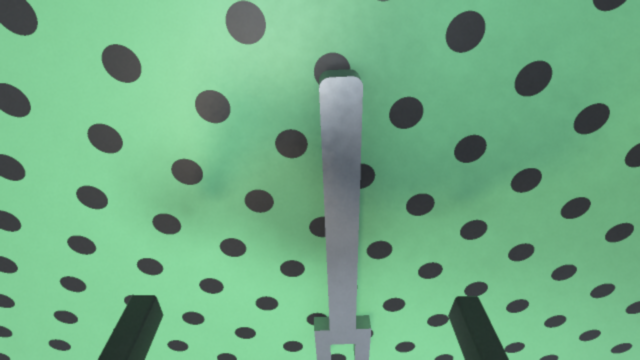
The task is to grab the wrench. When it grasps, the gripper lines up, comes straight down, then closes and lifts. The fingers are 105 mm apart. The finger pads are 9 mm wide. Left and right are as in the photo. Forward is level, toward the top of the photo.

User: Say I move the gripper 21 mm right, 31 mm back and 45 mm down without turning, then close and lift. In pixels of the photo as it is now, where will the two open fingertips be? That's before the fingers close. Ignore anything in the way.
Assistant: (250, 267) and (448, 268)

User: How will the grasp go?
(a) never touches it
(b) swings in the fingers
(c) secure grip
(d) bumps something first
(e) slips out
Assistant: c

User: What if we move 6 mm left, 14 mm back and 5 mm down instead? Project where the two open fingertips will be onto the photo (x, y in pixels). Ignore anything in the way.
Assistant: (160, 315) and (424, 316)

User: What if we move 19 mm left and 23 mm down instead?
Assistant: (134, 258) and (386, 260)

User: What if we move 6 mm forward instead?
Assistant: (156, 294) and (454, 295)

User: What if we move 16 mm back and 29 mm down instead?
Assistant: (194, 270) and (421, 272)

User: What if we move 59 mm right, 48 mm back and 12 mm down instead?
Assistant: (323, 344) and (542, 344)

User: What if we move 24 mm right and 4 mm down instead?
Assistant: (230, 295) and (510, 296)

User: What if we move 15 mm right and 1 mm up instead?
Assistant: (201, 306) and (491, 307)
